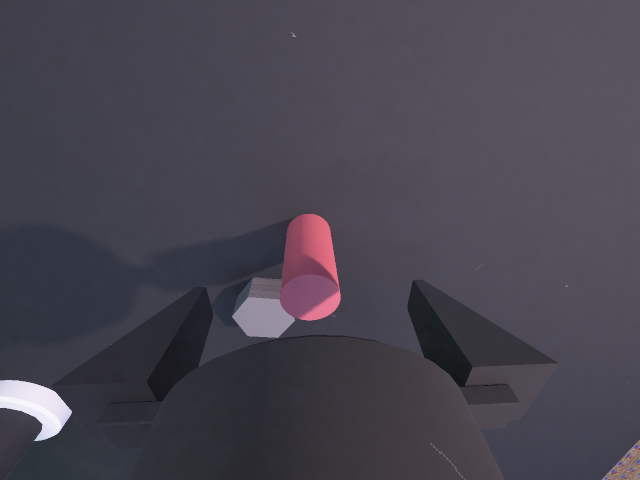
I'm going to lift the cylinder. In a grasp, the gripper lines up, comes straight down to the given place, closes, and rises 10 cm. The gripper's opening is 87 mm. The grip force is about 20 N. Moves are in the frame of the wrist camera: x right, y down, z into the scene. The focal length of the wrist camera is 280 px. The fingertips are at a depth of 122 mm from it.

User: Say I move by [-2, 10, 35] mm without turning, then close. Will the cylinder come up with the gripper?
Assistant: No

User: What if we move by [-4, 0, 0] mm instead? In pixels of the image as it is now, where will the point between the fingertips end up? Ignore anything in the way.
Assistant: [302, 297]

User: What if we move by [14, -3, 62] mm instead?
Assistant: [336, 273]
